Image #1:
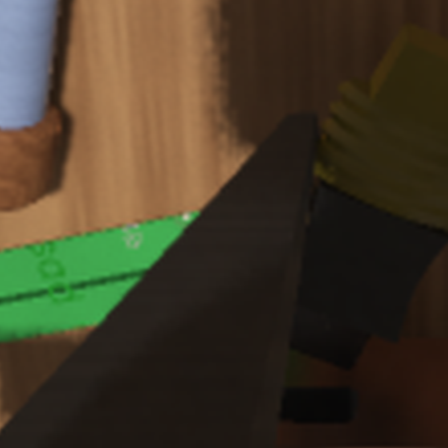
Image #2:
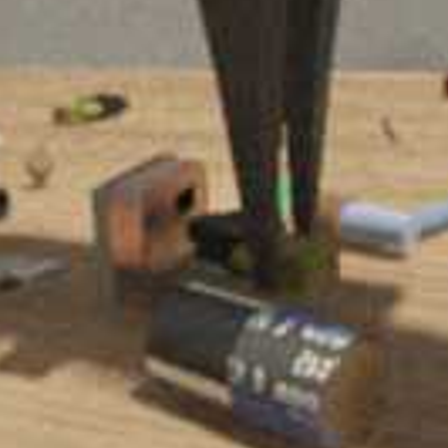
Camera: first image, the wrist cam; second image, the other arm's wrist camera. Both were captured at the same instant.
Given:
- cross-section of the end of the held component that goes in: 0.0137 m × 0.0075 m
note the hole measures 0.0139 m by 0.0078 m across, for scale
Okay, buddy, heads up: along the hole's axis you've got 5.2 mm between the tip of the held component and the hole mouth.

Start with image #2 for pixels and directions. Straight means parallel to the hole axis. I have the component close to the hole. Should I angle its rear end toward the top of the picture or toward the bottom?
Top
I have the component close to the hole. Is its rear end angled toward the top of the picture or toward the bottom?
Bottom
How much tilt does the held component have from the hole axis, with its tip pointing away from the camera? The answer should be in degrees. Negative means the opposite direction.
22
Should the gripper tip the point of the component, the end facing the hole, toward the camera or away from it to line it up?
Toward the camera
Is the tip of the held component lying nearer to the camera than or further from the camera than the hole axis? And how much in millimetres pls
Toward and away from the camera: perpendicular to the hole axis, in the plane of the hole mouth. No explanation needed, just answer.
further, 2.3 mm
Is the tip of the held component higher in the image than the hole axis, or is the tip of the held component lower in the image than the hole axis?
lower
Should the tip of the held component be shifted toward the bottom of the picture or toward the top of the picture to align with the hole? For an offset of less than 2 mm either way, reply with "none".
up
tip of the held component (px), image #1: [312, 344]
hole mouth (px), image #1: [308, 404]
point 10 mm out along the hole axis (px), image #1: [306, 347]
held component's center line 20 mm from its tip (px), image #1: [366, 234]
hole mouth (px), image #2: [185, 200]
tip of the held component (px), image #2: [201, 225]
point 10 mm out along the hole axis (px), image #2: [215, 202]
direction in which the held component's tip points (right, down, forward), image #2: [-0.64, -0.30, 0.71]
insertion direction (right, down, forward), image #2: [-0.90, -0.10, 0.43]
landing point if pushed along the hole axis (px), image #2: [187, 223]
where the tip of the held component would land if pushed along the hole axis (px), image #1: [313, 372]
